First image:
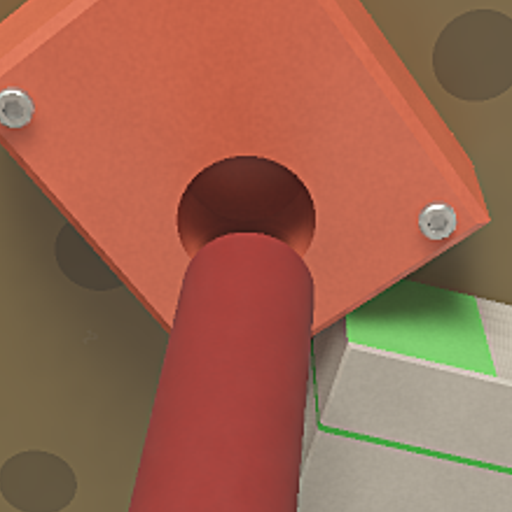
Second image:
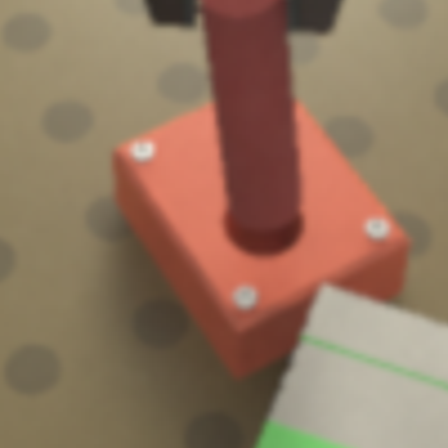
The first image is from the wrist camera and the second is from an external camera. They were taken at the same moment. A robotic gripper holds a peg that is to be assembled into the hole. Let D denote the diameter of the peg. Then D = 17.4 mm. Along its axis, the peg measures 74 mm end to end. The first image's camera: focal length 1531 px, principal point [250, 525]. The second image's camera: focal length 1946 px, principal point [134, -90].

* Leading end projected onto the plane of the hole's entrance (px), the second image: [263, 234]
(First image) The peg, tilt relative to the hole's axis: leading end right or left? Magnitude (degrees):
Right, 5 deg
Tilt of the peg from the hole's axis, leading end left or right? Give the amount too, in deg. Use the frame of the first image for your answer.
Right, 5 deg
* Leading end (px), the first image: [248, 293]
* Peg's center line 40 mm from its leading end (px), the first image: [221, 463]
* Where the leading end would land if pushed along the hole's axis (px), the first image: [247, 243]
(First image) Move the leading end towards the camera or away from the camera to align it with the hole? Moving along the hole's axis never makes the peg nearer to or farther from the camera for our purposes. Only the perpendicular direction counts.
Towards
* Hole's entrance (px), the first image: [246, 221]
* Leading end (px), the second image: [264, 197]
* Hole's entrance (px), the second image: [263, 222]
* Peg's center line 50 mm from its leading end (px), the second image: [248, 59]
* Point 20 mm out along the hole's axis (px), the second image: [265, 172]
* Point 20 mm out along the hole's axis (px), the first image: [247, 288]
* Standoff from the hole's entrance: 14.9 mm
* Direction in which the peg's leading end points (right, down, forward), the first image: [0.07, -0.59, 0.80]
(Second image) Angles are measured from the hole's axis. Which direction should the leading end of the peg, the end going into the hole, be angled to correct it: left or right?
left
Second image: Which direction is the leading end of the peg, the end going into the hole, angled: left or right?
right
